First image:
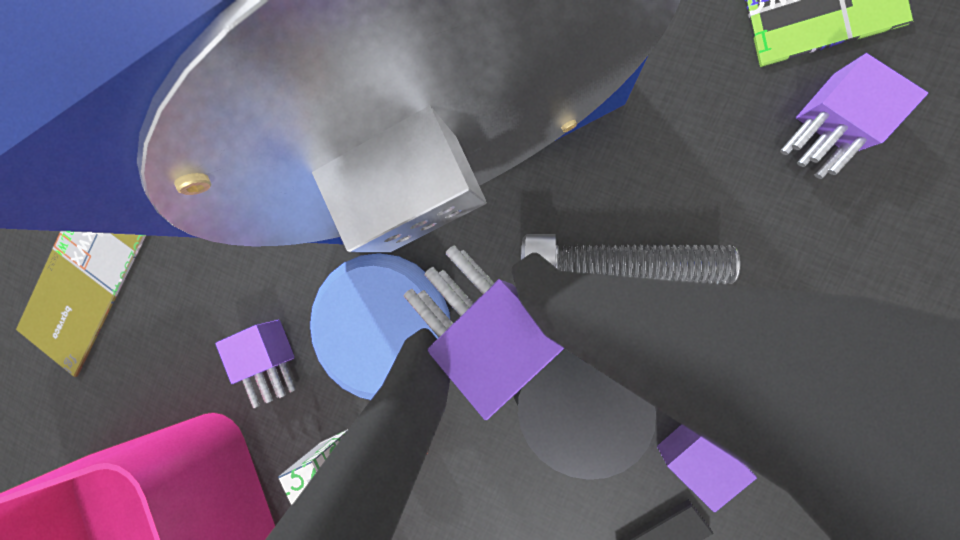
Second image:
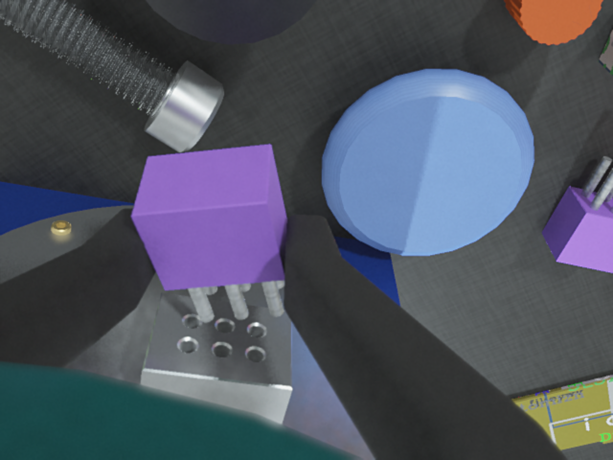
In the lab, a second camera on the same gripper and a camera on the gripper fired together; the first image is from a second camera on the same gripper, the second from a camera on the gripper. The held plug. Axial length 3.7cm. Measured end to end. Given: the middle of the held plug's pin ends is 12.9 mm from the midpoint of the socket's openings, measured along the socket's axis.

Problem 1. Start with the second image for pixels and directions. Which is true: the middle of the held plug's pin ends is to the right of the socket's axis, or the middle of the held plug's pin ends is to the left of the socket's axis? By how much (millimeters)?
right, 2.7 mm

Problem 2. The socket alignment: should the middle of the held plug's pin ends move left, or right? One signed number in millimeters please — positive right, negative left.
-2.7

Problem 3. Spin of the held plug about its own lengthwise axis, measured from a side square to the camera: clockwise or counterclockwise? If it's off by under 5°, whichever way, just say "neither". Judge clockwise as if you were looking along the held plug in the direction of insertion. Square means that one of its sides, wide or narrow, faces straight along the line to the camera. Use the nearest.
clockwise

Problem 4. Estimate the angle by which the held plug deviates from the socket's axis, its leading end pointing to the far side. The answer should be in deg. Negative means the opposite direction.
11

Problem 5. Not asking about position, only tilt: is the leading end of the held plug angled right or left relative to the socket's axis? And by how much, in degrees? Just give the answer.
right, 19°

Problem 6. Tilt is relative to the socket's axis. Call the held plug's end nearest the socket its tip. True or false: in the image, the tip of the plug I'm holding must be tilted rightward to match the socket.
False

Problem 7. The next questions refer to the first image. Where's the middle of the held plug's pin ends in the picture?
(434, 272)

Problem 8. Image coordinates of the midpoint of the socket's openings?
(423, 225)

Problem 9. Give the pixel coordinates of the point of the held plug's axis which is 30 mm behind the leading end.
(509, 357)

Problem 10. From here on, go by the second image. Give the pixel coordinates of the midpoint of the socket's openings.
(223, 337)

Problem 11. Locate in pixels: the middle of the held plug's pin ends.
(243, 300)

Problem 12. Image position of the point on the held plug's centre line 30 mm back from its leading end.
(212, 205)

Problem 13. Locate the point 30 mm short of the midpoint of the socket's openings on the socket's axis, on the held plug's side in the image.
(242, 240)

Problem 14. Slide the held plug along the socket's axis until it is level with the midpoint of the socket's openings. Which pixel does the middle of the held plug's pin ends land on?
(234, 338)

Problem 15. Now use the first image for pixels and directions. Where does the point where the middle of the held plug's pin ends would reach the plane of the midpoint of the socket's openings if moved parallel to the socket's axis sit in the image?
(415, 230)
